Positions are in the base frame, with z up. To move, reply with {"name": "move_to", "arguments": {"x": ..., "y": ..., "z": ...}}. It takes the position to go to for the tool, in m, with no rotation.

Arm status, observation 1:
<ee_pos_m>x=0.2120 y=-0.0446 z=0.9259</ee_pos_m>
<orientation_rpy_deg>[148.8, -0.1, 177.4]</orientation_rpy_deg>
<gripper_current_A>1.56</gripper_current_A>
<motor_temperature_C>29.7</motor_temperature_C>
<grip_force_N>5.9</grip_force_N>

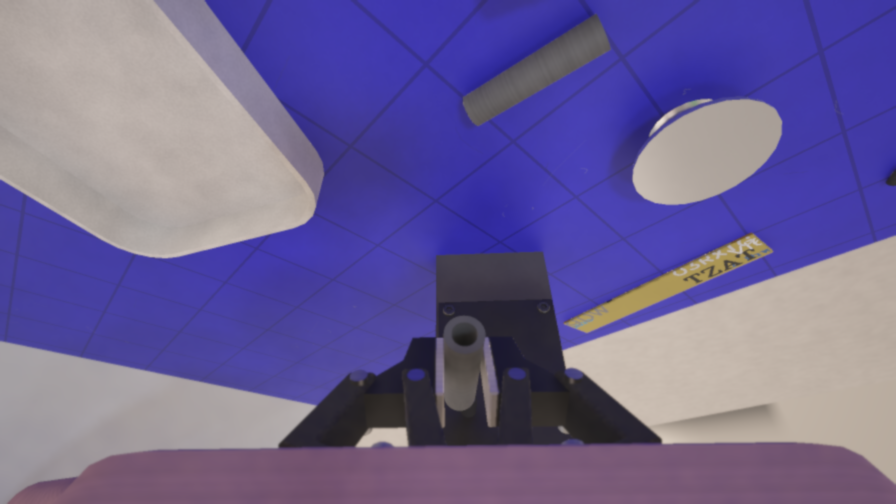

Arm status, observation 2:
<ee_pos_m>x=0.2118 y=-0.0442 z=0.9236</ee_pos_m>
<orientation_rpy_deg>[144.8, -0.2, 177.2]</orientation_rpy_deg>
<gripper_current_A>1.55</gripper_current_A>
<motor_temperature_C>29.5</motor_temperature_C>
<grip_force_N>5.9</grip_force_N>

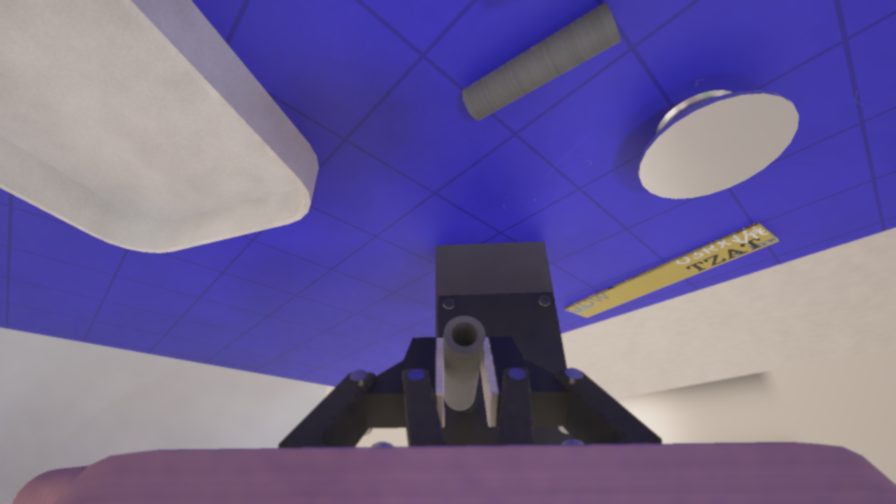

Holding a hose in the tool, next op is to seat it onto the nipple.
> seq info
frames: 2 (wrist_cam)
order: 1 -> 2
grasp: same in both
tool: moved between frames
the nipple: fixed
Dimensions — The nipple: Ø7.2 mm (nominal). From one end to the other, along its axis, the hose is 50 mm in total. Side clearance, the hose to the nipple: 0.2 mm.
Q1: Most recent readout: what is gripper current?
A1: 1.55 A
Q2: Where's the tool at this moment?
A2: x=0.2118 y=-0.0442 z=0.9236
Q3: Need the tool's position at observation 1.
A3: x=0.2120 y=-0.0446 z=0.9259
